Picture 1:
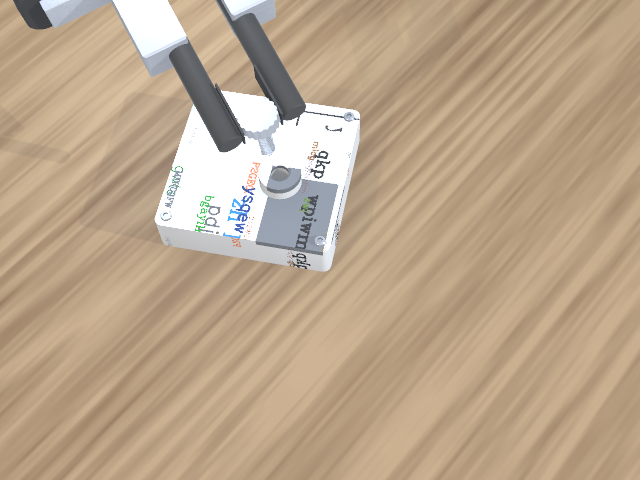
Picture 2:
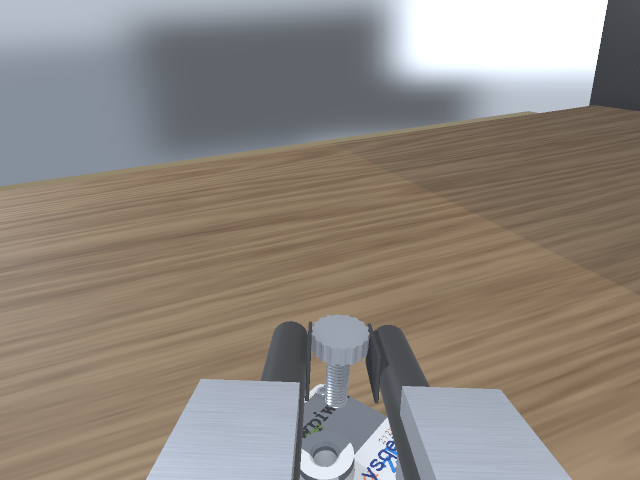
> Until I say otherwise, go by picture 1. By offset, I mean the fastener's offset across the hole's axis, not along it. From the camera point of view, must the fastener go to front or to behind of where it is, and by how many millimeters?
To behind, 3.0 mm
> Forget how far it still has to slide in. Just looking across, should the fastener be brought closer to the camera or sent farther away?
farther away
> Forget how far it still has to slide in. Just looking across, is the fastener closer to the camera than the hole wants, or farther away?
closer
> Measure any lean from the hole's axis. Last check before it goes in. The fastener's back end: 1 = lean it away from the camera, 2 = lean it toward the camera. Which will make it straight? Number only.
1
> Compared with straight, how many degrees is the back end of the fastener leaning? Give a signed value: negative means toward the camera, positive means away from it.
-2°
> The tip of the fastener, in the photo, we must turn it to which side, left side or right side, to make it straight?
left
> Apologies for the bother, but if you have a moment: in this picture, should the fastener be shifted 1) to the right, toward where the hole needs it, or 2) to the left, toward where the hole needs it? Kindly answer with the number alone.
1
